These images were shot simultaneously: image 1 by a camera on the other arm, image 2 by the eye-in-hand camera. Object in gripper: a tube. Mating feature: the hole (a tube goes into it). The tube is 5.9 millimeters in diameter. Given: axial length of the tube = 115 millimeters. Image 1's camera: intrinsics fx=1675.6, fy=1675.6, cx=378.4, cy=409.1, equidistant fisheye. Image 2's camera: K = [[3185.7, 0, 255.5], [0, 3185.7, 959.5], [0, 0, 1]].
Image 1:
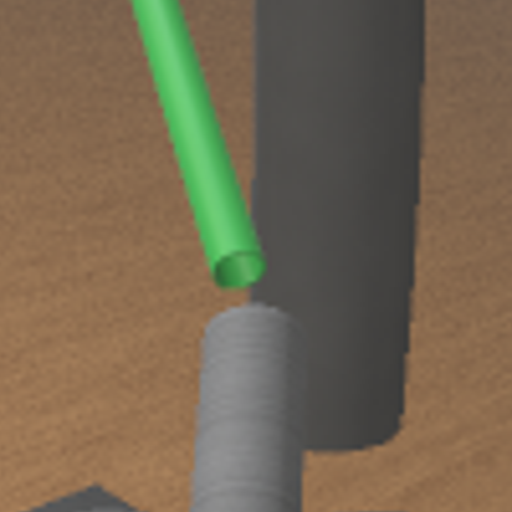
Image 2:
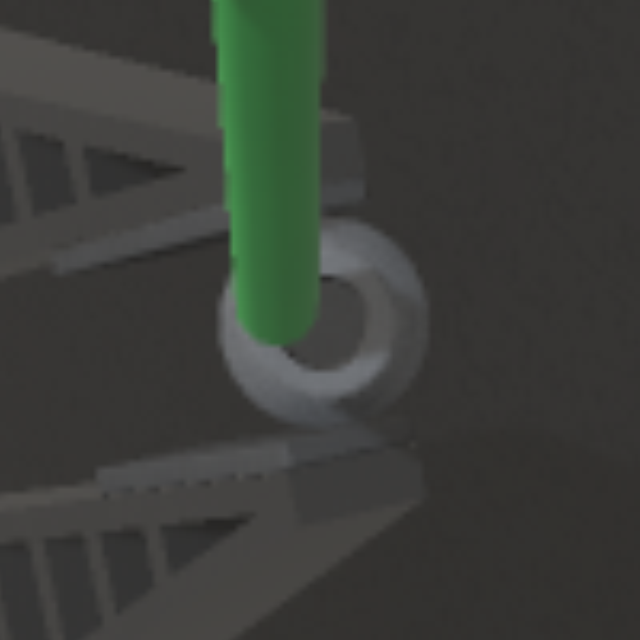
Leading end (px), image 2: [277, 305]
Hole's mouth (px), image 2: [324, 323]
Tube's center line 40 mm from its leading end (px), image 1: [169, 47]

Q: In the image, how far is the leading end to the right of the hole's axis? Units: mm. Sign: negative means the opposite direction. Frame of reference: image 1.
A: -2.2

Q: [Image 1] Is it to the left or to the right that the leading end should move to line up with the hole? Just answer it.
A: Right
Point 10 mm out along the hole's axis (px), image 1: [259, 263]
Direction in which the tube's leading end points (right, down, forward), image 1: [0.27, 0.75, -0.61]
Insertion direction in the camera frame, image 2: [0.02, -0.20, 0.98]
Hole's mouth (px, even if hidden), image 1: [255, 335]

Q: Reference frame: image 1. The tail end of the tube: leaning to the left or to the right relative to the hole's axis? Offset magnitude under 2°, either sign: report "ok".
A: Left

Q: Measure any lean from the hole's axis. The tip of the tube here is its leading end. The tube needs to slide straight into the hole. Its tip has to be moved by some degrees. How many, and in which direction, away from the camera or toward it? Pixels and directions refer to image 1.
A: 5 degrees, away from the camera.

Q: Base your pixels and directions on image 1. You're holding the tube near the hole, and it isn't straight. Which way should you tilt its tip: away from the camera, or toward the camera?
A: away
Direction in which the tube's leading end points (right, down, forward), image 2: [0.02, 0.08, 1.00]
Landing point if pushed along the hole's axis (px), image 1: [235, 317]
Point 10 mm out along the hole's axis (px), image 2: [324, 323]
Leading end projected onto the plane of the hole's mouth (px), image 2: [278, 305]
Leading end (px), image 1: [238, 270]

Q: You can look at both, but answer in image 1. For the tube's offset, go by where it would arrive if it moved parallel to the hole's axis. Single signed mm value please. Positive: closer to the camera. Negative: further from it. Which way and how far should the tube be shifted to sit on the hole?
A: -2.8

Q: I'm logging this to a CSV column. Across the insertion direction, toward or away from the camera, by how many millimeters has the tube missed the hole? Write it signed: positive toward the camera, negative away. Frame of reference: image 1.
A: 2.8
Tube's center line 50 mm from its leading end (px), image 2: [269, 45]

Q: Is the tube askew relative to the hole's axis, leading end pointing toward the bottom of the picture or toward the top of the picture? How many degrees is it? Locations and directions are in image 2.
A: Down, 16°

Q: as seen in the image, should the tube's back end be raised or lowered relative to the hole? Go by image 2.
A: it should be lowered.
